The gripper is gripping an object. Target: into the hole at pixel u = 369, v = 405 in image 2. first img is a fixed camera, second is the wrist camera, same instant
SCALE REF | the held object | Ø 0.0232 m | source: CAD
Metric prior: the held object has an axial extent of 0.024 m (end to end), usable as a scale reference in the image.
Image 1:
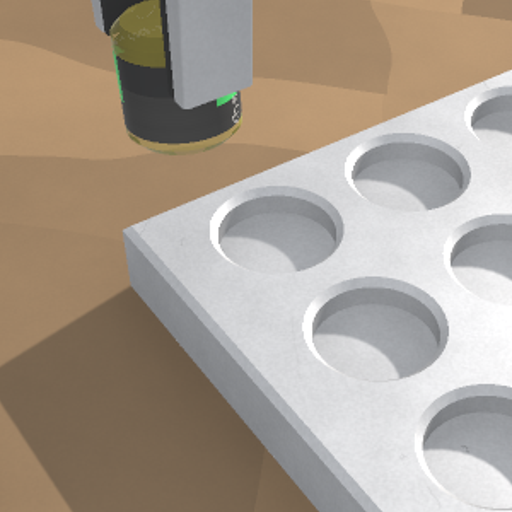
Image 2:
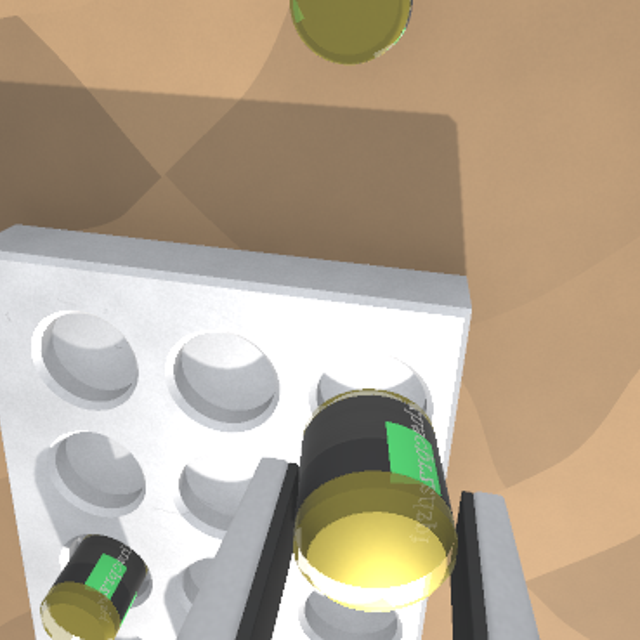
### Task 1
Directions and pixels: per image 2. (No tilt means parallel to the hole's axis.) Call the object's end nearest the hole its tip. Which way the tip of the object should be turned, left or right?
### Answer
It should be turned to the right.
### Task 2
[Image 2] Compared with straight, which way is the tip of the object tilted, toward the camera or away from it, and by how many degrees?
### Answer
Toward the camera, 1.5°
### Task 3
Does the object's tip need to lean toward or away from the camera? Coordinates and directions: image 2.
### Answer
It needs to lean away from the camera.
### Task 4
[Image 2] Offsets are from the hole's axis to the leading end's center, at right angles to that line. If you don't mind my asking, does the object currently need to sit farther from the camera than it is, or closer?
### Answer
farther
